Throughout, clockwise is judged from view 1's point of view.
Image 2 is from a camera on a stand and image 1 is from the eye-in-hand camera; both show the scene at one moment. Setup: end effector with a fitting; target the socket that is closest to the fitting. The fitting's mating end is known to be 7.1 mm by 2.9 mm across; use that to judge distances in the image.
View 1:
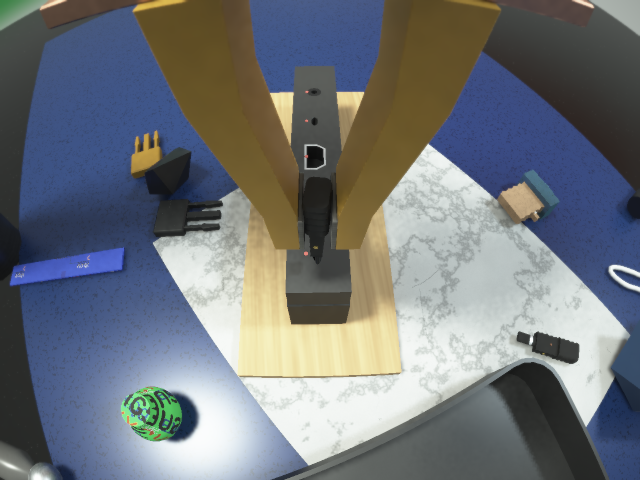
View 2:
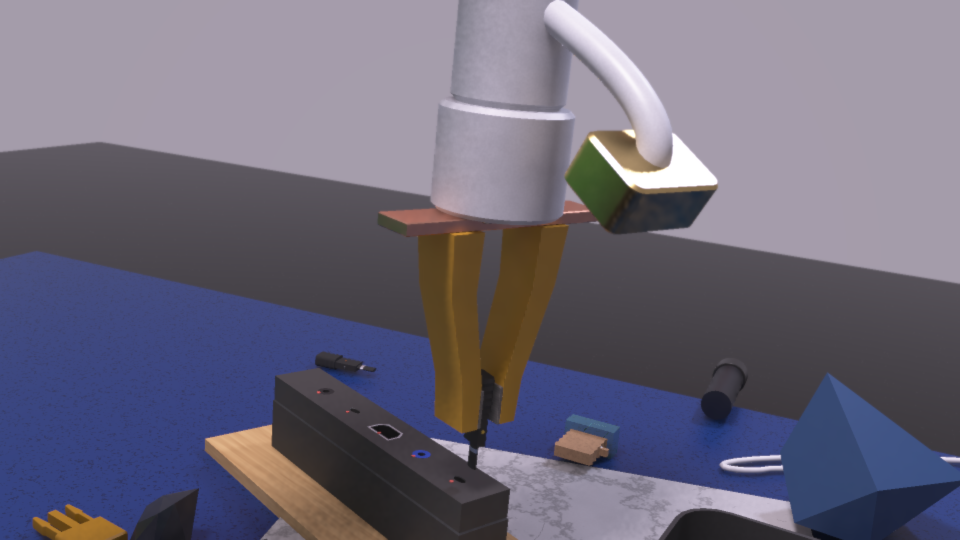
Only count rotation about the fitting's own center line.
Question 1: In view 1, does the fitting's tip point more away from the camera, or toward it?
Away

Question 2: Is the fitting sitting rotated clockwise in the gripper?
Yes
